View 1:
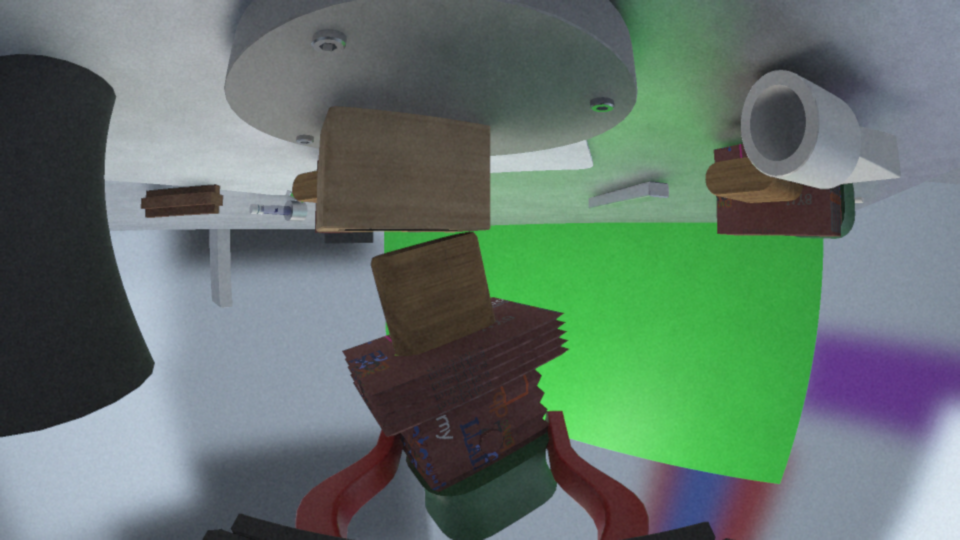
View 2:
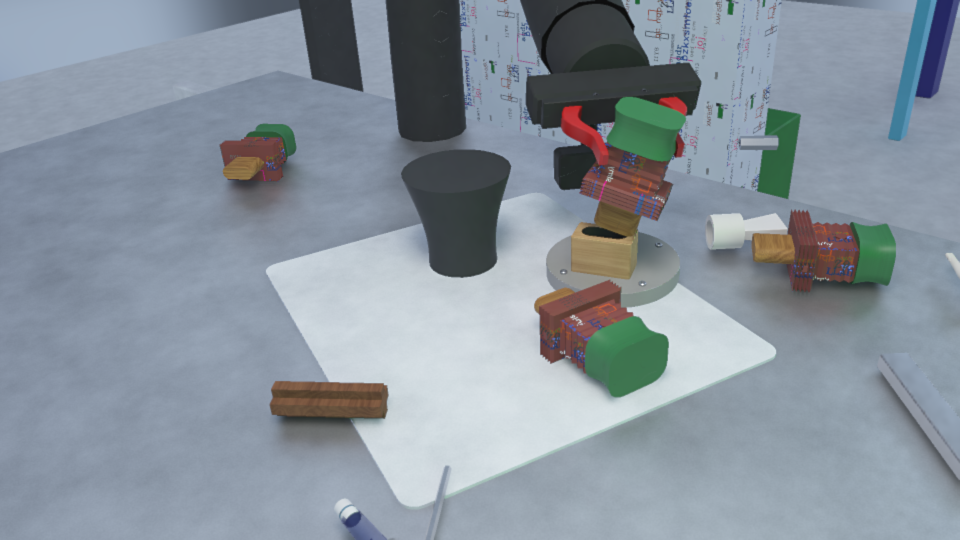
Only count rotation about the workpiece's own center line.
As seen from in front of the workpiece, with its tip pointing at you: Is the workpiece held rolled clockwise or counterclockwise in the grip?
counterclockwise
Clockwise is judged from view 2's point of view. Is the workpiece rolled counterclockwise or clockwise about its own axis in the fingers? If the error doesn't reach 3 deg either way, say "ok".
clockwise
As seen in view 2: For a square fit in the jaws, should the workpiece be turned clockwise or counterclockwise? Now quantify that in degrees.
counterclockwise, 32 deg
